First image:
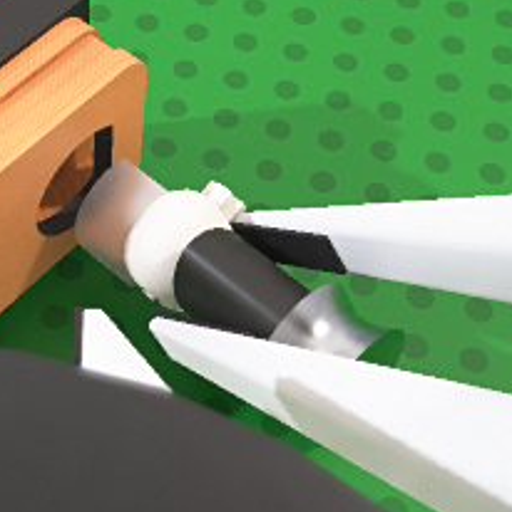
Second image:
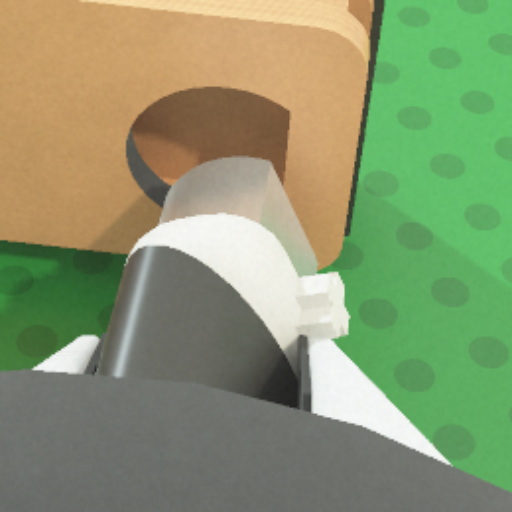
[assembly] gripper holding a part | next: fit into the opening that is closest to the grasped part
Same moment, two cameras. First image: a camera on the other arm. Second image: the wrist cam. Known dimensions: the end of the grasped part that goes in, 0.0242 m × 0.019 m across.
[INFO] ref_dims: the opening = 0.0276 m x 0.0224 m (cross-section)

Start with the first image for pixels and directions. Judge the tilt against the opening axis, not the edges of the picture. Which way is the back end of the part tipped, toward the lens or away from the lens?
Toward the lens
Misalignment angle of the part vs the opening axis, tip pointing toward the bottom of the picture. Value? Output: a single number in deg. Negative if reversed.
-0.9
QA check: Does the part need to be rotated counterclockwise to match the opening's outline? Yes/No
No
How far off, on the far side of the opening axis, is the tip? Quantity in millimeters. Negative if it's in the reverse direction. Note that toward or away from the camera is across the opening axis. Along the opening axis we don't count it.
7
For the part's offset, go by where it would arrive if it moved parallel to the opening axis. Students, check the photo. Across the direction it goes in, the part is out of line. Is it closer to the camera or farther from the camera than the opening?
Farther
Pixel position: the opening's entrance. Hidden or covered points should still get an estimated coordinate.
[83, 181]
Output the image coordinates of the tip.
[113, 197]
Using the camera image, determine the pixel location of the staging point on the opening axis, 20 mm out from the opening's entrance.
[157, 238]
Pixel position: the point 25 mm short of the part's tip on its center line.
[204, 268]
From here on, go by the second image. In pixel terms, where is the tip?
[249, 217]
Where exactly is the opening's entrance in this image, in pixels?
[223, 162]
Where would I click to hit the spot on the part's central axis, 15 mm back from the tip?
[234, 297]
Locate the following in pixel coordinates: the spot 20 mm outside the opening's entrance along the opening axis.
[205, 269]
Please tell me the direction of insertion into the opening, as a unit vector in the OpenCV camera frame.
[0.10, -0.74, 0.66]
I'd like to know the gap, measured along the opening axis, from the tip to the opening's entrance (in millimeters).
4
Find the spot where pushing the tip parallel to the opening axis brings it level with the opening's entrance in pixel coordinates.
[253, 194]
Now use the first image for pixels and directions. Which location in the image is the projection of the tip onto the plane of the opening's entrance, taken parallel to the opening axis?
[97, 185]
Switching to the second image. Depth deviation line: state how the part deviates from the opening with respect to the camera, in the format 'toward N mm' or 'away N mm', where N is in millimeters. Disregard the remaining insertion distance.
away 6 mm
